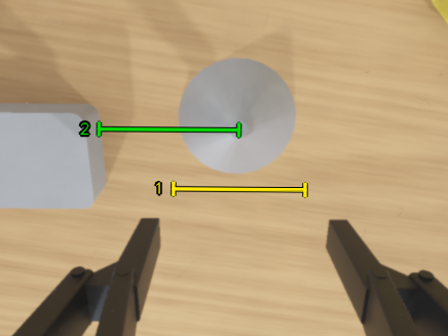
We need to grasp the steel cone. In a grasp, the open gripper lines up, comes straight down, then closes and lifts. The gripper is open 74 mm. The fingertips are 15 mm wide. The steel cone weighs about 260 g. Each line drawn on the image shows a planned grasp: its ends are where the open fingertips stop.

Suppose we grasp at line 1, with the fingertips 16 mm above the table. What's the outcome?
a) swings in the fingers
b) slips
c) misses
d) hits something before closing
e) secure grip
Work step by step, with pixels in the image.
Open fingertips: (173, 188) and (305, 190)
Way in: clear.
Between the pads: nothing. They close 12 mm short of it.
Answer: c
